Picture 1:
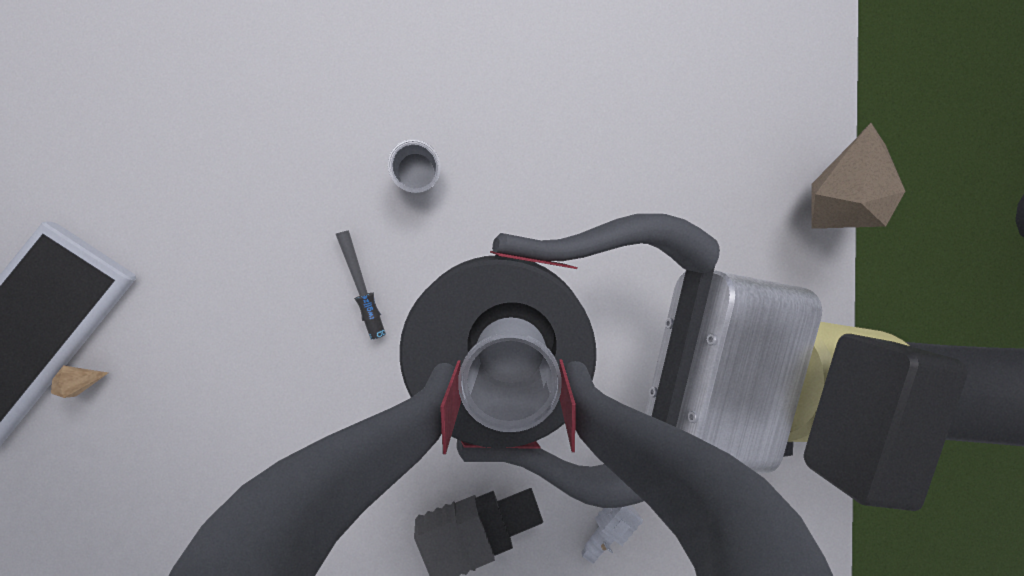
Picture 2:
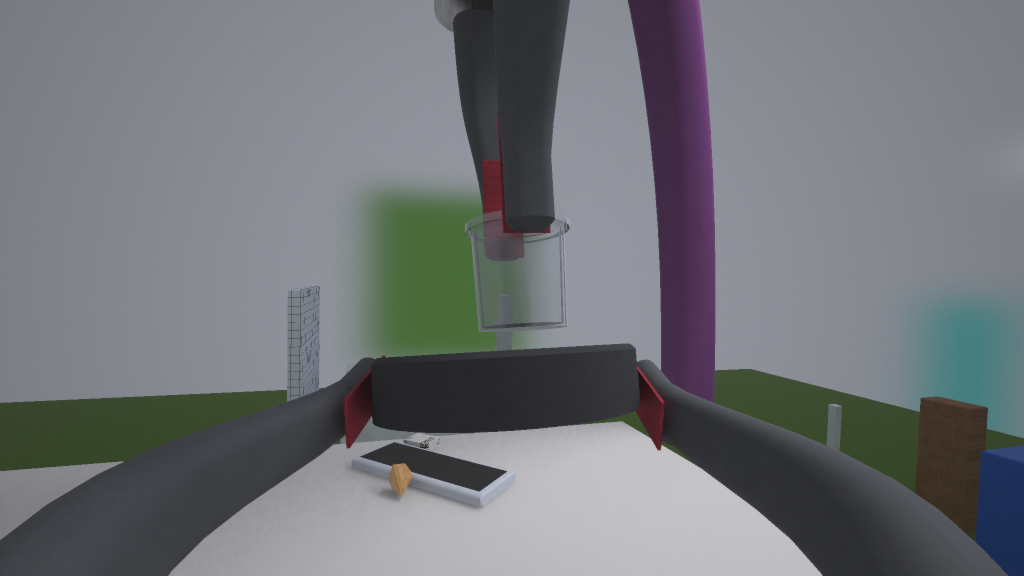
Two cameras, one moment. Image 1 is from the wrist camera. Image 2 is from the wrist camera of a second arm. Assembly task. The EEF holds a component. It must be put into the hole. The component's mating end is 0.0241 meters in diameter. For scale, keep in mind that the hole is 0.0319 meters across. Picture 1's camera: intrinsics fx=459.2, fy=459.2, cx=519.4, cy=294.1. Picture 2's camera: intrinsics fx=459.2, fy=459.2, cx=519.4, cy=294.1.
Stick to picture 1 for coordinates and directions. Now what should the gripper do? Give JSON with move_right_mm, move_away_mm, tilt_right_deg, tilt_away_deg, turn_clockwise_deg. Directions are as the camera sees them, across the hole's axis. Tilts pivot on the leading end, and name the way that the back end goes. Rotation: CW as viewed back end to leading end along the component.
{"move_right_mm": 0.3, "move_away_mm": -0.2, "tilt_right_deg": 0, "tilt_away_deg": 0, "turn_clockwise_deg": 0}
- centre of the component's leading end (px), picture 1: [511, 351]
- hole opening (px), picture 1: [512, 346]
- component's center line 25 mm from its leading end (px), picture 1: [510, 378]
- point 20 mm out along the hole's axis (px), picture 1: [511, 365]
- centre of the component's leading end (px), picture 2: [523, 329]
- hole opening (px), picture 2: [525, 349]
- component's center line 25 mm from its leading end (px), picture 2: [518, 239]
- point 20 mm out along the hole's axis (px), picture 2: [521, 276]
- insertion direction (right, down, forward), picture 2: [0.06, 0.99, -0.12]
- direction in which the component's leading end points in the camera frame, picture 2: [0.06, 0.99, -0.12]
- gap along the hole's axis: 6 mm
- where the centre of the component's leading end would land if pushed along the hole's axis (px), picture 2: [524, 349]
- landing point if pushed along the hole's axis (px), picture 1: [511, 346]
